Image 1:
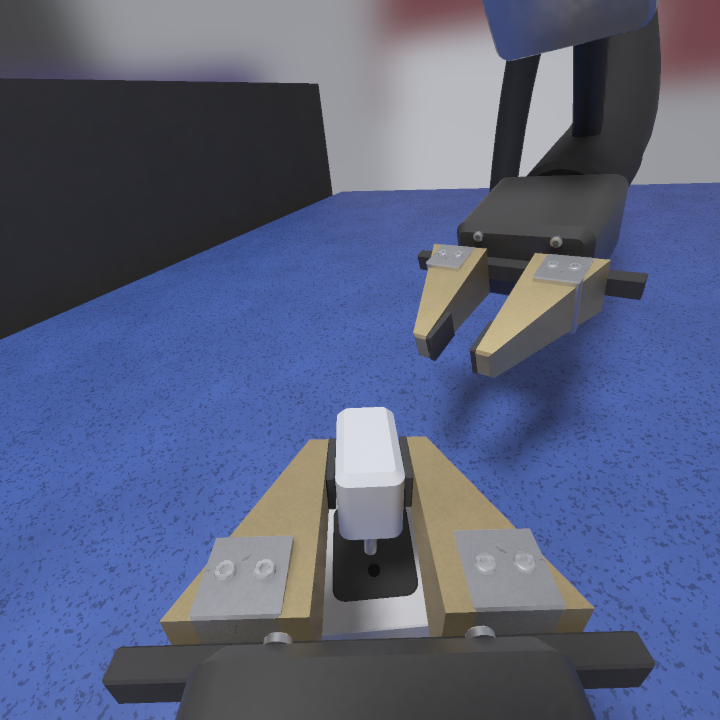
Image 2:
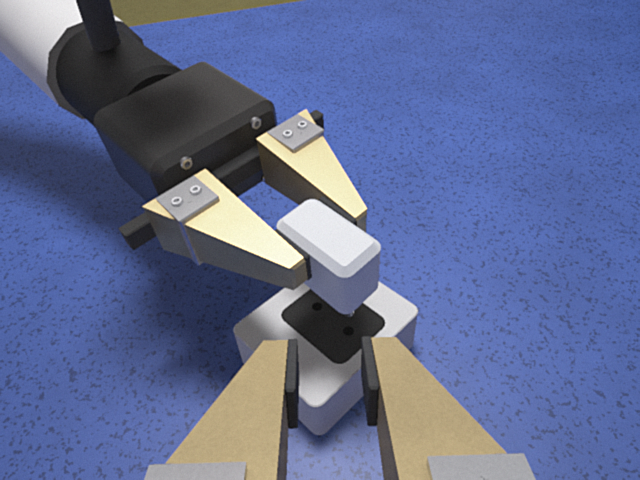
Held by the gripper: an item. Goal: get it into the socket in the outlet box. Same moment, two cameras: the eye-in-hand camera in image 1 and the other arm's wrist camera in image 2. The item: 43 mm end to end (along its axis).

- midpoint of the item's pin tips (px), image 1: [368, 526]
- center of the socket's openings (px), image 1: [372, 545]
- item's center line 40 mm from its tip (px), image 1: [367, 443]
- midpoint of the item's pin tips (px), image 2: [331, 299]
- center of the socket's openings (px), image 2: [332, 318]
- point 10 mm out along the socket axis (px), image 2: [331, 303]
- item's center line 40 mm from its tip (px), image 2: [327, 236]
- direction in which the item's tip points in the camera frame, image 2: [0.06, 0.64, 0.76]
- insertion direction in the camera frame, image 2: [0.05, 0.72, 0.69]
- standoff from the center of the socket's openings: 13 mm
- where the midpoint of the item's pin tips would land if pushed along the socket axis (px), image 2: [332, 318]
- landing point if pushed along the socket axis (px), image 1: [371, 545]

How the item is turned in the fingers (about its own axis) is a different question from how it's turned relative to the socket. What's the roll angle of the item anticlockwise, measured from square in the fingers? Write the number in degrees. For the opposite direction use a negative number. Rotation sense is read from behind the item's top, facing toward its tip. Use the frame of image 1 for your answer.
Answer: +1.2

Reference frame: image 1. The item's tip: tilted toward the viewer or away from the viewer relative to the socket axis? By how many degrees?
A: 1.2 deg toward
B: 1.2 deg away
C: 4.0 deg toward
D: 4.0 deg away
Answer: C

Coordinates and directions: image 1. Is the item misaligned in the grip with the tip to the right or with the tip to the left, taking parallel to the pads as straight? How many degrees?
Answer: 0.0 deg

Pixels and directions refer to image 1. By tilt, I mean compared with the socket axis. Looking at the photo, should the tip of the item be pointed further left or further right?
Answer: It should be pointed further right.

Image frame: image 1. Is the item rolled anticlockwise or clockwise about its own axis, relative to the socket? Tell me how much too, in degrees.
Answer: clockwise, 0.1 deg
